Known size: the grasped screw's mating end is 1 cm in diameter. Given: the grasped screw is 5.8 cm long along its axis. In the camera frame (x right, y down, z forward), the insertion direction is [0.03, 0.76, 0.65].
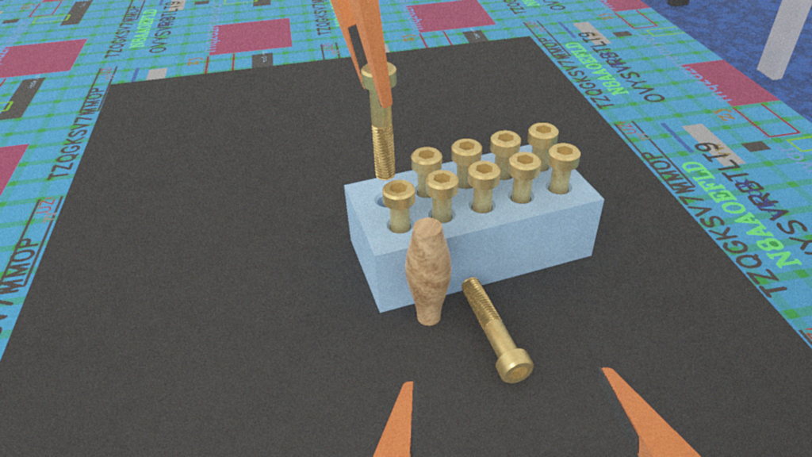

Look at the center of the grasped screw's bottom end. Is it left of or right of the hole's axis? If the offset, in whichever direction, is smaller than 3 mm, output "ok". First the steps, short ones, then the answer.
Tip at (385, 175), hole at (387, 199)
Gap along the axis ≈ 15.2 mm
Pushed straight in, it lands at (387, 199)
Its miss has a component of 0.1 px left
Scale that way ≈ 1.92 px/mm
Offset = 0.1 / 1.92 = 0.1 mm
Final answer: ok
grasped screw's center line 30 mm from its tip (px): (382, 123)
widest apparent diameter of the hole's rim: 20 px
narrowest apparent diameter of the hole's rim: 12 px
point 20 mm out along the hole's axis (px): (385, 167)
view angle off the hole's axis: 53°
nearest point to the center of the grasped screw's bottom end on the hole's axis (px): (385, 175)
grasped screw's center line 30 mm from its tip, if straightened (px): (382, 123)
